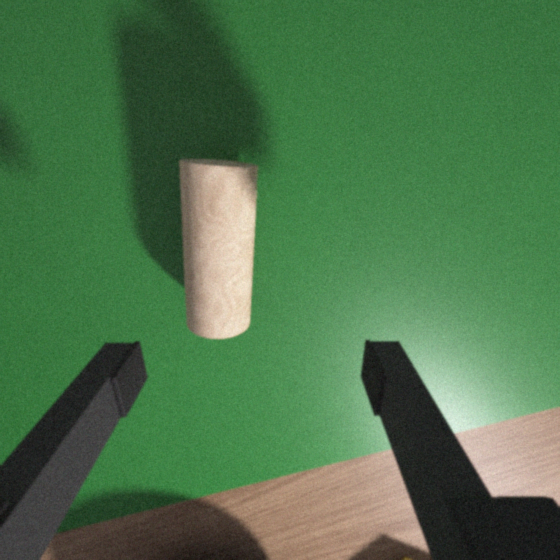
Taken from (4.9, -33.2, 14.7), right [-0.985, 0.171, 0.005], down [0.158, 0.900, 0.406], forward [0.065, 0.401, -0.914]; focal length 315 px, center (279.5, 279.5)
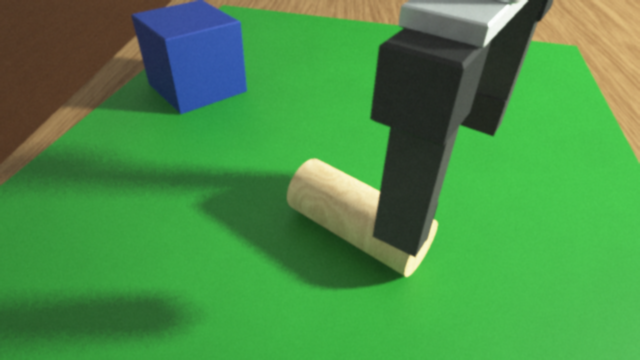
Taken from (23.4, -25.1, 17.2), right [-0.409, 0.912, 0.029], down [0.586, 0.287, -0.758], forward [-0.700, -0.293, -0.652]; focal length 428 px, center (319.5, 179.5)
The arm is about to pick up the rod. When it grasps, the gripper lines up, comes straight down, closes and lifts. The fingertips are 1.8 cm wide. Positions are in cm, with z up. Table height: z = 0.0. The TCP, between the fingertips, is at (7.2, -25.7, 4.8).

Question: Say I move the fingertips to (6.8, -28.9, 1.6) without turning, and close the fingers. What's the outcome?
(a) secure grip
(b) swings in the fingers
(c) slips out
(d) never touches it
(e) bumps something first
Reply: a

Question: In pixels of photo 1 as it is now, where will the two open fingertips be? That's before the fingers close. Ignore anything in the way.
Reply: (155, 253) and (348, 252)

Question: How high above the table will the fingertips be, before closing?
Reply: 1.6 cm
